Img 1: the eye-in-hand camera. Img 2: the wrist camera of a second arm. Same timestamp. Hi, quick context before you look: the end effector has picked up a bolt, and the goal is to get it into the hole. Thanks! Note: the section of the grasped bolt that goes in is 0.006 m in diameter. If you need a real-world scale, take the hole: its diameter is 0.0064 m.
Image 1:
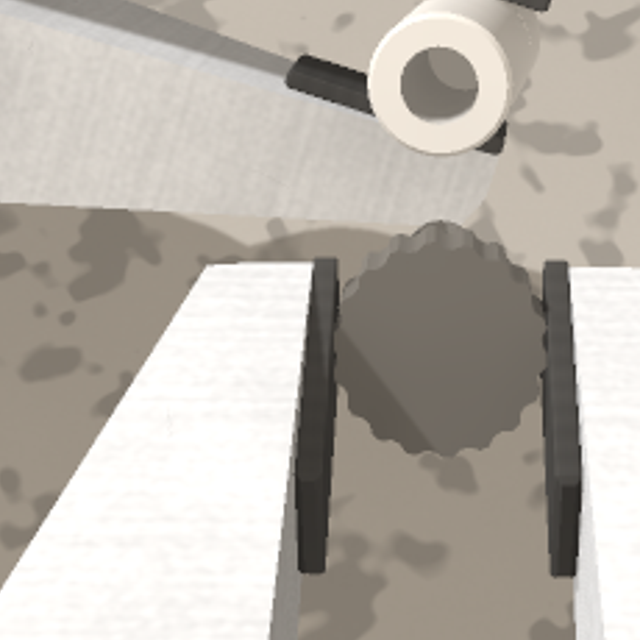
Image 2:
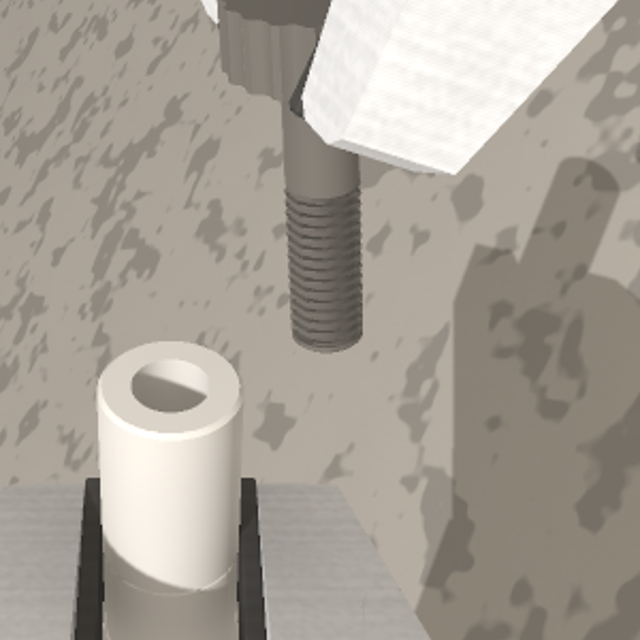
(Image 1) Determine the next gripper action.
Swing the bolt's rear end 7° left and 2° down in the image, pivoting on its tip. Move the bolt 14 mm up in the image. Then push it straight in.
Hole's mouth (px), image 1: (439, 85)
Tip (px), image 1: (440, 255)
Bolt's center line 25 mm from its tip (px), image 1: (439, 332)
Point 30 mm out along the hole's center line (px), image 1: (379, 160)
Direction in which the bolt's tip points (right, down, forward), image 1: [0.01, -0.06, 1.00]
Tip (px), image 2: (327, 334)
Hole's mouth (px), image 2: (170, 385)
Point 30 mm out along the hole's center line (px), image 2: (170, 57)
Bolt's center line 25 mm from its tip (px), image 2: (318, 51)
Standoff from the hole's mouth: 2 mm
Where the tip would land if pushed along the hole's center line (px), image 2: (326, 349)
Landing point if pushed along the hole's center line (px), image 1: (443, 250)
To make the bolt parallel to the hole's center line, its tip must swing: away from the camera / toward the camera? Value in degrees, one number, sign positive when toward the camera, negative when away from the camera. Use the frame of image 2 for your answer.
-6
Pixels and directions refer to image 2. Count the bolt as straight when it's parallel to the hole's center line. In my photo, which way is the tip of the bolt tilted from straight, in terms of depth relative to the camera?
Toward the camera
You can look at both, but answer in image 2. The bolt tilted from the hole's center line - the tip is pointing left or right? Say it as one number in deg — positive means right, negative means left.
5
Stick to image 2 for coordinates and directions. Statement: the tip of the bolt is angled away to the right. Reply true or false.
true
